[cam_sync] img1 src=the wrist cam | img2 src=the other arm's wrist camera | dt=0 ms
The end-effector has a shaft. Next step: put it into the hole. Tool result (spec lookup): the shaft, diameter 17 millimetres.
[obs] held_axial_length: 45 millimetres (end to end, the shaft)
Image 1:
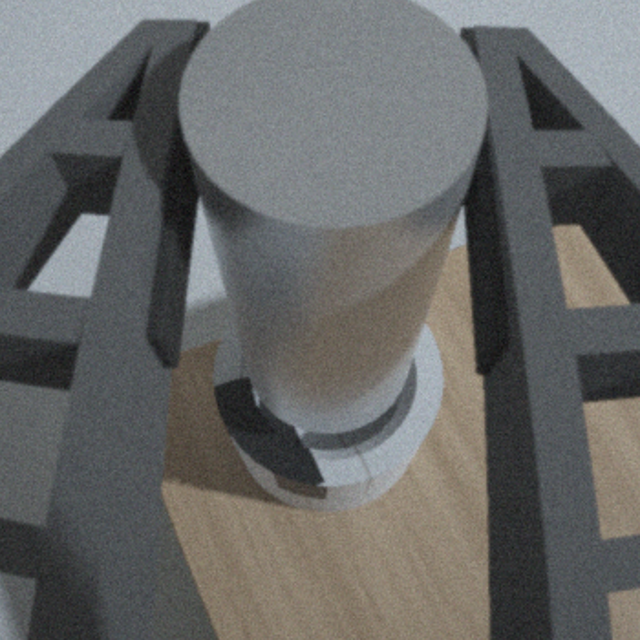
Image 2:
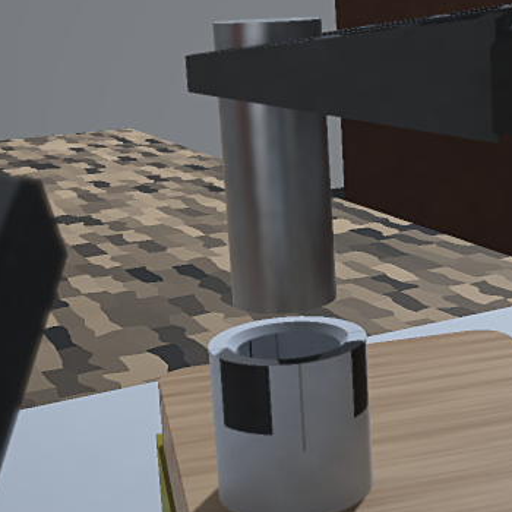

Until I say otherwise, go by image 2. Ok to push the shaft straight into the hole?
Yes. It's lined up and straight, so slide it straight in.
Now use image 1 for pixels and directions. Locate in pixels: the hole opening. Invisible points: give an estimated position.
[328, 375]
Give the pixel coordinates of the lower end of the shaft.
[328, 356]
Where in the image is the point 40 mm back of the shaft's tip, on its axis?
[332, 145]
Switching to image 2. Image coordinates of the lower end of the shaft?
[285, 298]
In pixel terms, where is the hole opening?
[287, 339]
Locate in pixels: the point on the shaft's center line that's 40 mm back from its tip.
[269, 54]
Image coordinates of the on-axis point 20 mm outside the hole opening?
[280, 221]
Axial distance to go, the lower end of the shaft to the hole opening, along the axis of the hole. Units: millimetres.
7 mm
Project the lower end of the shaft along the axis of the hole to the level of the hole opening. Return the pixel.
[287, 339]
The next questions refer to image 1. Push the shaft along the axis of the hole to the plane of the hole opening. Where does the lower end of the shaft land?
[327, 374]
